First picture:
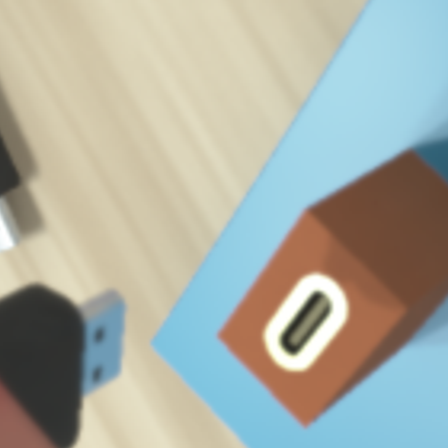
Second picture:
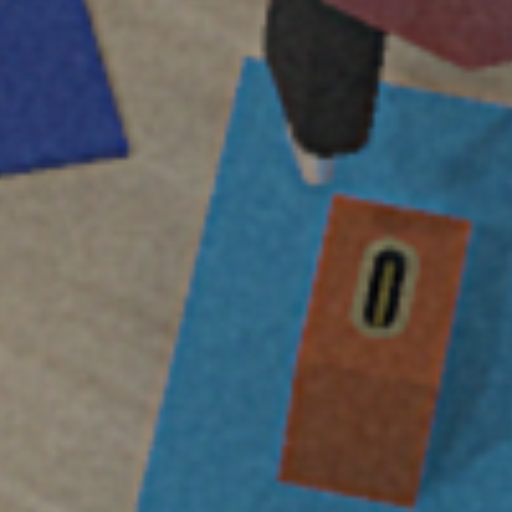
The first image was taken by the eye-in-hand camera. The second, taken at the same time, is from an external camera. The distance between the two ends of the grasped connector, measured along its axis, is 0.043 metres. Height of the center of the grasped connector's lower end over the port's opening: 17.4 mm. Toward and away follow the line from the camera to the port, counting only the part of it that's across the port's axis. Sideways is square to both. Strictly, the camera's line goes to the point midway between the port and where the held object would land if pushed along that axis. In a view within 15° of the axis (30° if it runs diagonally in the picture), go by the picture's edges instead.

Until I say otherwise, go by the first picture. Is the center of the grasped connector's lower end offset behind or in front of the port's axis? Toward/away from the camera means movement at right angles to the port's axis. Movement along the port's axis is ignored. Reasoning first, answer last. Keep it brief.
The first picture: tip at (113, 333), port at (305, 323)
The second picture: tip at (307, 148), port at (385, 288)
Let g be the gap along the axis, d the offset away from the first picture's camera, and s the offset downward in the first picture
s ≈ -8.0 mm
In the first picture it looks 12.9 mm out along the axis: 0.66 g + 0.75 d + 0.04 s = 12.9
In the second picture it looks 10.4 mm out along the axis: 0.59 g - 0.77 d - 0.25 s = 10.4
Solving: g = 17.3 mm, d = 2.4 mm
Answer: behind

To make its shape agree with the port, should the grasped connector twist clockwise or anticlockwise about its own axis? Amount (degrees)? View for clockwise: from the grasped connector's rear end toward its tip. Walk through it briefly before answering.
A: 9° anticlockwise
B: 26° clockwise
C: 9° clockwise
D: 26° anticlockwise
Across its tip, its midline runs from (110, 376) to (116, 288)
Matched to the port, that would run from (94, 363) to (133, 301)
So it's rolled about 26° anticlockwise
Answer: B

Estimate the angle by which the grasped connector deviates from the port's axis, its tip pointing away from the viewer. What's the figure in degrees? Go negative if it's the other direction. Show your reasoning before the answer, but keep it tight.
If it were straight, the grasped connector would be seen about 49° from end-on
It's seen about 48° from end-on
Its rear end leans 49 - 48 = 1° toward the viewer, so its tip points away from the viewer
Answer: 1

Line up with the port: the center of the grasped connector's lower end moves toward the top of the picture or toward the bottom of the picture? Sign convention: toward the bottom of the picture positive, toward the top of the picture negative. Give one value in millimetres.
8.0
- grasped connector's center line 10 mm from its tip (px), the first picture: (26, 382)
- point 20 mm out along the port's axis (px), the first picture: (163, 422)
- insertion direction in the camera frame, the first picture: [0.69, -0.36, 0.63]
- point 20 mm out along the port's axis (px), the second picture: (410, 147)
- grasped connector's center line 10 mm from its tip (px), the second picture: (319, 71)
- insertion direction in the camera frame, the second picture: [0.02, 0.57, 0.82]
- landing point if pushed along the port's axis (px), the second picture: (289, 270)
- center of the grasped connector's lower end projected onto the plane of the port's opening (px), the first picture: (240, 258)
